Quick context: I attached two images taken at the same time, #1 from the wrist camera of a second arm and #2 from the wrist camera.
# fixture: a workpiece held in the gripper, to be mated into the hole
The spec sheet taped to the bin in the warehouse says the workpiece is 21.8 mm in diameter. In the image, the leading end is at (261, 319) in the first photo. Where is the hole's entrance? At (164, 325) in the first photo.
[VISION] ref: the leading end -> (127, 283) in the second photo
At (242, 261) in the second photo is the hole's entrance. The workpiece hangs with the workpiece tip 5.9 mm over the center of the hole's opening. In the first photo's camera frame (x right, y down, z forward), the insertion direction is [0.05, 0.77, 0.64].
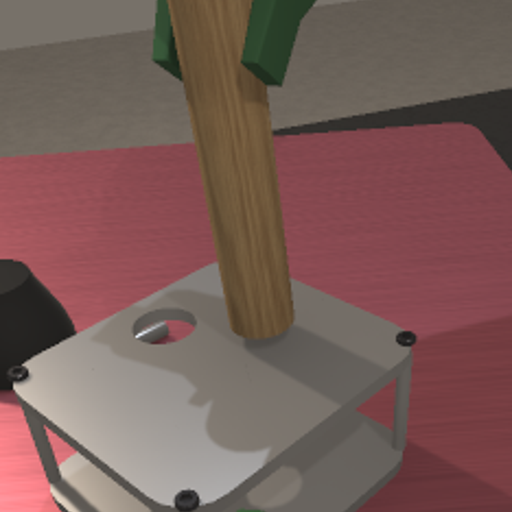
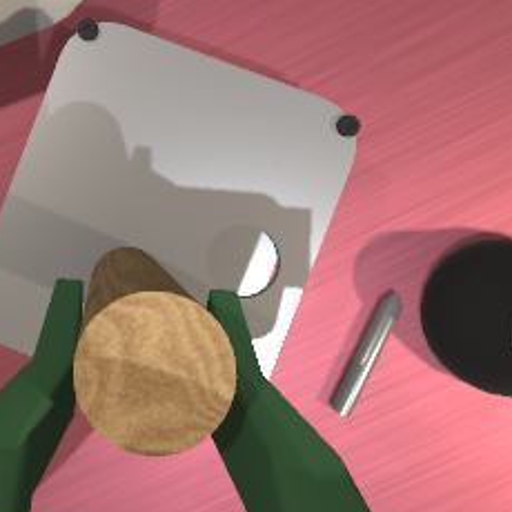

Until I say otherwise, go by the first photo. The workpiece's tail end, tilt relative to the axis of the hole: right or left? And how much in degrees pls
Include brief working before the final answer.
Leading end at (261, 319)
50 mm back along its center line: (239, 178)
If it were straight, that would be at (250, 176)
The difference has a component of 11.2 px left
At about 3.44 px/mm, that's 11.2 / 3.44 = 3.3 mm
Its tail end leans asin(3.3 / 50) = 4° that way, so its leading end points right
So: left, 4°
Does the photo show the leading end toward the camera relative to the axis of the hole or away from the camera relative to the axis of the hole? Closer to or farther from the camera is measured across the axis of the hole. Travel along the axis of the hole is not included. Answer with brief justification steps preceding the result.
Leading end at (261, 319), hole at (164, 325)
Gap along the axis ≈ 5.9 mm
Pushed straight in, it lands at (263, 334)
Its miss has a component of 20.5 px toward the camera
Scale that way ≈ 1.63 px/mm
Offset = 20.5 / 1.63 = 12.6 mm
So: toward
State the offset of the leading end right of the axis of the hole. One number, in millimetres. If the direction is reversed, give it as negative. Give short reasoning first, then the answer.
Leading end at (261, 319), hole at (164, 325)
Gap along the axis ≈ 5.9 mm
Pushed straight in, it lands at (263, 334)
Its miss has a component of 96.7 px right
Scale that way ≈ 2.92 px/mm
Offset = 96.7 / 2.92 = 33.1 mm
So: 33.1
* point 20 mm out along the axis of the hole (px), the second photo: (253, 269)
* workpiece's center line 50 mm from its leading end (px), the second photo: (134, 307)
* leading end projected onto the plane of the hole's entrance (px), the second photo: (127, 280)
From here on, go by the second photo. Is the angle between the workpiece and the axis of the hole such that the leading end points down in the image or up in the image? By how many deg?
down, 2°
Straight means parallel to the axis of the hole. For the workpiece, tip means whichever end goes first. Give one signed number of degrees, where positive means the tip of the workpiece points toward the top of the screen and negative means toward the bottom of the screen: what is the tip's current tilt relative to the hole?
-2
